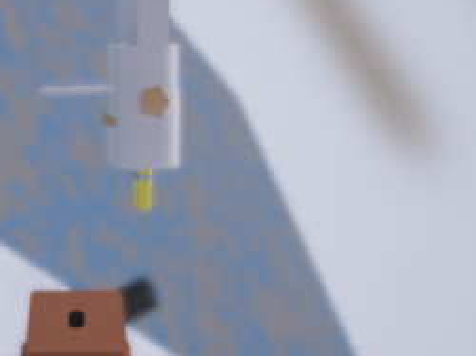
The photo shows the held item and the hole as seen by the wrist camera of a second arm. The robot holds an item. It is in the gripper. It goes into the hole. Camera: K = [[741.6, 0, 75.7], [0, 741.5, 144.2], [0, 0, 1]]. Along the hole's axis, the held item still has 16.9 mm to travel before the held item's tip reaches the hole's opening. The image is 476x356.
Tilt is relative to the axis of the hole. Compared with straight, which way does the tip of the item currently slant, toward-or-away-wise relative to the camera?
Toward the camera
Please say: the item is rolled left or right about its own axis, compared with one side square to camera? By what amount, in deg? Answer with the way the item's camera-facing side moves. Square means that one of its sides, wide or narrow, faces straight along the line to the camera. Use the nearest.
Unclear from this view: somewhere between 2° right and 32° right. A closer look or another angle would help.
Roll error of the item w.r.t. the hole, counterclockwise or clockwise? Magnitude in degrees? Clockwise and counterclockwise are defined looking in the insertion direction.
Hard to tell from this view: probably between 1° counterclockwise and 31° counterclockwise. I'd look again from closer, or from another side.
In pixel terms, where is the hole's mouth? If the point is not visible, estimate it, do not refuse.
(76, 319)
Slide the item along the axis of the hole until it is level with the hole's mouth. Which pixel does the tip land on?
(139, 321)
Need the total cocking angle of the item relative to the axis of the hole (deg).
9
